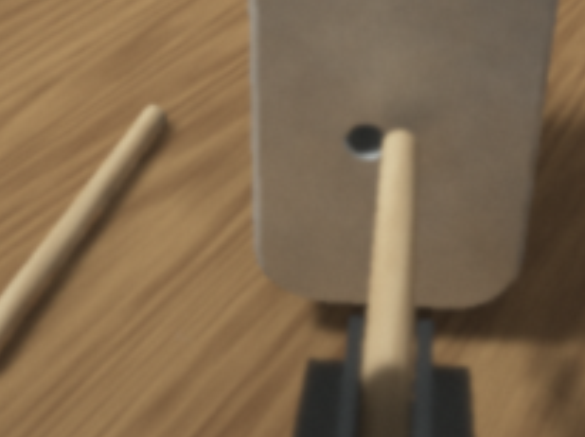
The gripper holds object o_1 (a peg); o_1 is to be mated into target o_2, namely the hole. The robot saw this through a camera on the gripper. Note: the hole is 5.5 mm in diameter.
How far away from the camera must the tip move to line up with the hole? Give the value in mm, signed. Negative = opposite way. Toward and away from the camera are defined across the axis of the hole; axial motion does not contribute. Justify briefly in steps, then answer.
Tip at (401, 144), hole at (366, 141)
Gap along the axis ≈ 3.2 mm
Pushed straight in, it lands at (402, 129)
Its miss has a component of 15.3 px toward the camera
Scale that way ≈ 5.74 px/mm
Offset = 15.3 / 5.74 = 2.7 mm
Answer: 2.7

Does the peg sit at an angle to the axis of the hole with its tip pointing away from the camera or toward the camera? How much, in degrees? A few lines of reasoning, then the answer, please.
If it were straight, the peg would be seen about 40° from end-on
It's seen about 32° from end-on
Its back end leans 40 - 32 = 8° toward the camera, so its tip points away from the camera
Answer: Away, 8°
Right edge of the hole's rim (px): (385, 143)
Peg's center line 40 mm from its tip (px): (388, 366)
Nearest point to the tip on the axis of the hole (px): (364, 156)
